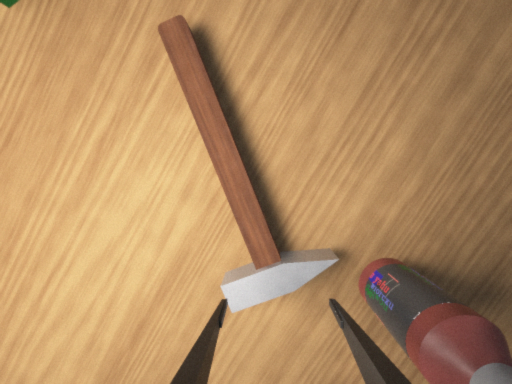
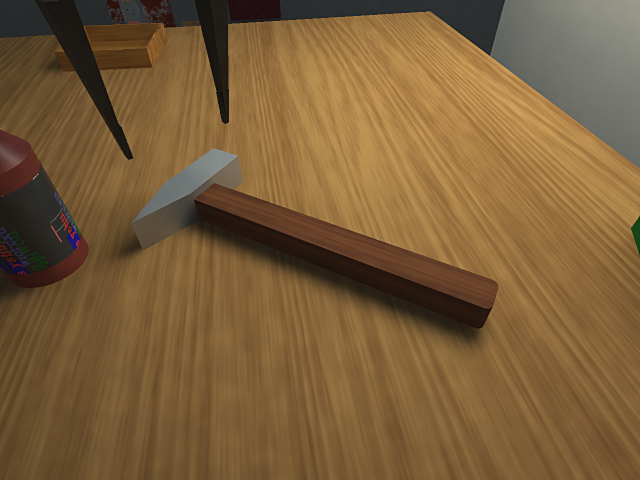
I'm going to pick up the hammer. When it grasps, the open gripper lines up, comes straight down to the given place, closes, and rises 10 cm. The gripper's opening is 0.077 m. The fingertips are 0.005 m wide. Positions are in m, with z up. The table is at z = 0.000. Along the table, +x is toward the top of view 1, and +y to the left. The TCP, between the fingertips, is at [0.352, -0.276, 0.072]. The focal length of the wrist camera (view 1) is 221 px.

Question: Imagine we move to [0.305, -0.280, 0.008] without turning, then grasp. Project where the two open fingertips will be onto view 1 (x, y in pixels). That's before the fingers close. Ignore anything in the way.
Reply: [241, 307] and [313, 307]

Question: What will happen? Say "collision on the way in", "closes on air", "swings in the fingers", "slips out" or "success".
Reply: closes on air

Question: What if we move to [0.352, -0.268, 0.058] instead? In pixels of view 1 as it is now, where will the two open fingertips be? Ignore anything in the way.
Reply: [220, 291] and [313, 291]

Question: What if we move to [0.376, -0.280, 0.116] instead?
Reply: [223, 308] and [362, 308]

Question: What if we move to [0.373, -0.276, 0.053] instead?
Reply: [230, 264] and [322, 264]

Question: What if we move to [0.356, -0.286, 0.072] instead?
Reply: [241, 297] and [342, 296]
